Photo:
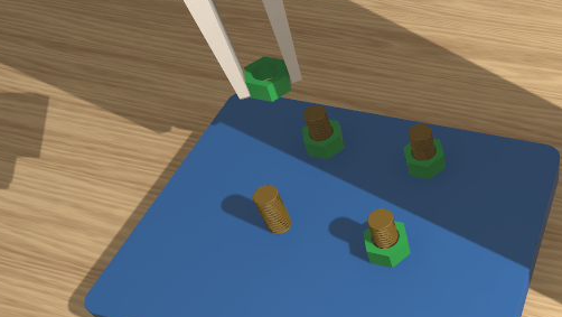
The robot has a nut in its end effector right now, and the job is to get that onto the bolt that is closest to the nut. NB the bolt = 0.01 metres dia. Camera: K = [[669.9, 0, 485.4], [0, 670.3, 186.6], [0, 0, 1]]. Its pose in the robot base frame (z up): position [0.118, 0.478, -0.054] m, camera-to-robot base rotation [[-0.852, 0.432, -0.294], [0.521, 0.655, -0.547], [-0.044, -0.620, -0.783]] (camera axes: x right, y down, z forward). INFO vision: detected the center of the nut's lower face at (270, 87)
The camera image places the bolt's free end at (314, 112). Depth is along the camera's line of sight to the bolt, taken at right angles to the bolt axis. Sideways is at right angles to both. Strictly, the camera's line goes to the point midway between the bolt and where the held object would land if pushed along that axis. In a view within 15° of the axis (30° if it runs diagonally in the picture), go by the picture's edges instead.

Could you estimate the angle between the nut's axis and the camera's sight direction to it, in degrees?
50°
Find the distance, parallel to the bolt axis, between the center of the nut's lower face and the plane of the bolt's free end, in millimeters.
17.4 mm
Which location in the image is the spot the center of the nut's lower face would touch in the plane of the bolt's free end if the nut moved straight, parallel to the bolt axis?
(282, 117)
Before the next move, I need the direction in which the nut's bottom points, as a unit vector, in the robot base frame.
[0.04, -0.01, -1.00]
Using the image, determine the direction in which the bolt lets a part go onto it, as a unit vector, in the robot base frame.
[0.00, 0.00, -1.00]
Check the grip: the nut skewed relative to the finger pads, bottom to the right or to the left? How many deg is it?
left, 2°
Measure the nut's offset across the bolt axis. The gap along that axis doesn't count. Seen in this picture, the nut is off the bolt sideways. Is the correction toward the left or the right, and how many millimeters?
Toward the right, 13.0 mm
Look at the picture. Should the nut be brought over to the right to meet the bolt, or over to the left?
right
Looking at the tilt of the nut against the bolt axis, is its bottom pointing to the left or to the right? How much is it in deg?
left, 2°
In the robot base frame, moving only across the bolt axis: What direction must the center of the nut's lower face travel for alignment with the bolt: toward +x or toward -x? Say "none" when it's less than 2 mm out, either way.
-x
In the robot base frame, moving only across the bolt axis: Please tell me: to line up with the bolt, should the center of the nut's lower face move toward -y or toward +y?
+y
